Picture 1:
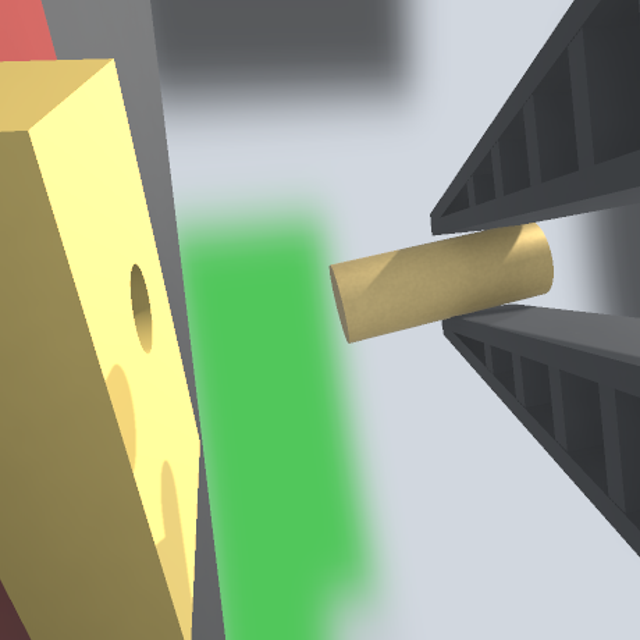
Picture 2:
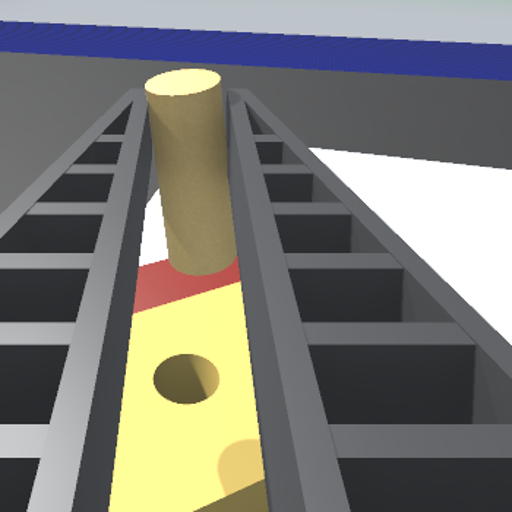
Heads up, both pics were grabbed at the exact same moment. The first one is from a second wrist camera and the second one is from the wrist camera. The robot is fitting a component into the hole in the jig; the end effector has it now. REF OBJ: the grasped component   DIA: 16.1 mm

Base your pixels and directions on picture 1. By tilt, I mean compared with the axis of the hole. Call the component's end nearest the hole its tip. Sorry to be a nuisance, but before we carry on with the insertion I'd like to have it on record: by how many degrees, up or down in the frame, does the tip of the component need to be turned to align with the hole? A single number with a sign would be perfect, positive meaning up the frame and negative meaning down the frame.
+6°
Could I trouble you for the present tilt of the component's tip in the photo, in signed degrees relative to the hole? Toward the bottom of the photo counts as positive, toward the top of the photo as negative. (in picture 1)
+6°
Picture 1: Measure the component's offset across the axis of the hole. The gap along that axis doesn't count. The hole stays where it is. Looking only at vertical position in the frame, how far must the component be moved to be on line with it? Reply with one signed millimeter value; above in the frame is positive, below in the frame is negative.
+4 mm
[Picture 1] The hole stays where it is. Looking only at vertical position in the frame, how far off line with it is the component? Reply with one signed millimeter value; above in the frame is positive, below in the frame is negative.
-4 mm
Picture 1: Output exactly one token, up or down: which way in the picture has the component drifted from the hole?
down
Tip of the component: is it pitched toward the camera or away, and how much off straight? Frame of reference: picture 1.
Away, 2°
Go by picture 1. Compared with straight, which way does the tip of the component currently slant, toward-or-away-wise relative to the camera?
Away from the camera
